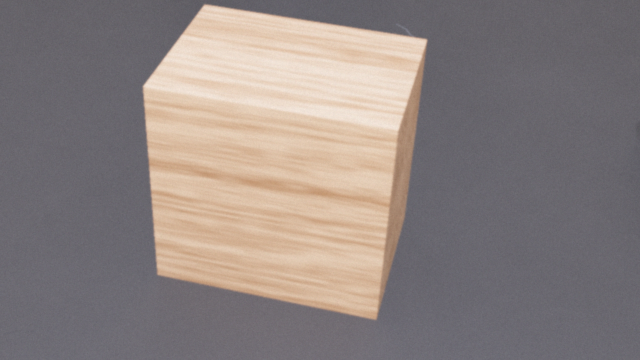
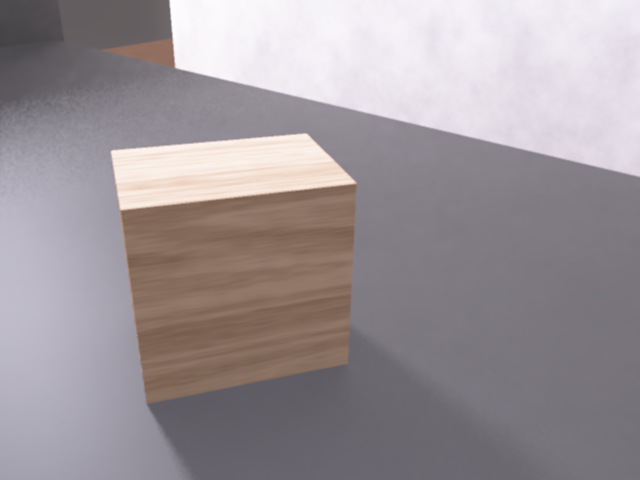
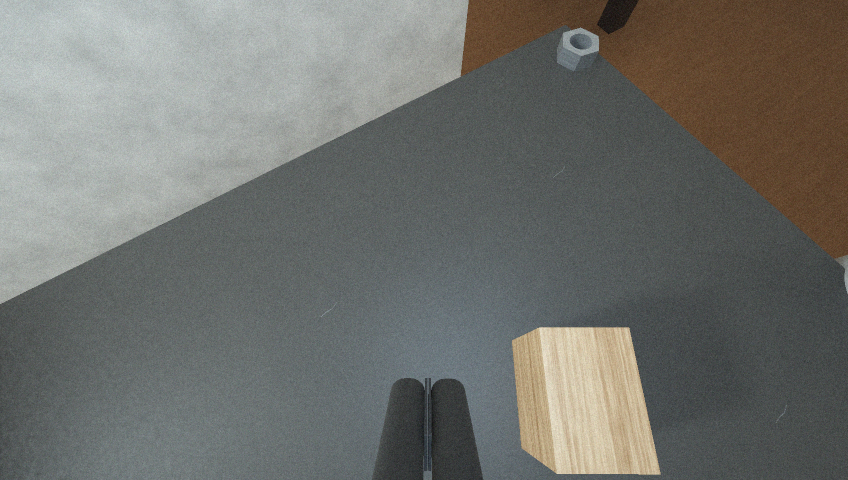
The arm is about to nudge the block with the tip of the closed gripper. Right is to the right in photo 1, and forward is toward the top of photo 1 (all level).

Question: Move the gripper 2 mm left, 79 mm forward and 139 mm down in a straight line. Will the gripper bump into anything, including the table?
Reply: Yes.
